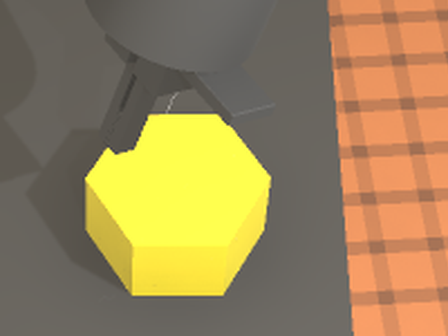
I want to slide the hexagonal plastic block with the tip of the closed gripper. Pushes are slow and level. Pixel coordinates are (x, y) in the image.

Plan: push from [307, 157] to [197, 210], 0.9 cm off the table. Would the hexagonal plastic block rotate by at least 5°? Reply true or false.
false
